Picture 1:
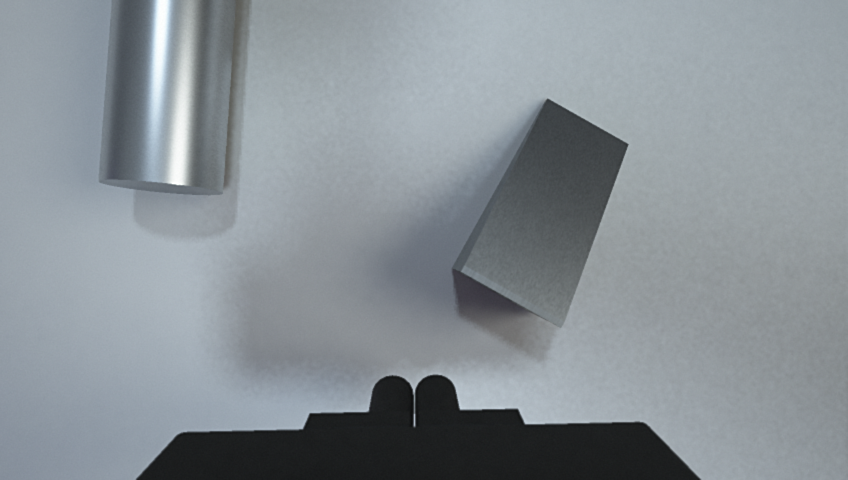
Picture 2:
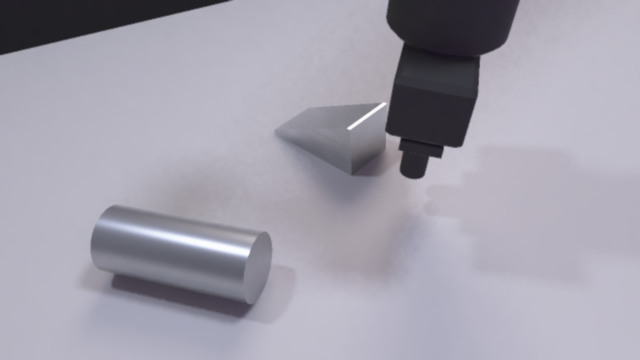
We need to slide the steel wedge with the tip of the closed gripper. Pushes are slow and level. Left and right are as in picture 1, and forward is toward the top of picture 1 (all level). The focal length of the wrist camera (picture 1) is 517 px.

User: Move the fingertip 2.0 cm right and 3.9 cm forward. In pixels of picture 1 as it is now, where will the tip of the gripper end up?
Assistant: (480, 264)

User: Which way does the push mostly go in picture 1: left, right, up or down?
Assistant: up

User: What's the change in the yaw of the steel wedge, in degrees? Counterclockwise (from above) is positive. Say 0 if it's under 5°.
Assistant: -6

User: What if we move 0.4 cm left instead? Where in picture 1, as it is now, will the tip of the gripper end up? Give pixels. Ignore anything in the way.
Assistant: (399, 394)

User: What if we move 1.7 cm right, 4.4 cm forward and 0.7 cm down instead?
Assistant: (467, 248)

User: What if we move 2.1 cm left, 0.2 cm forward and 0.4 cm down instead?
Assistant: (344, 384)
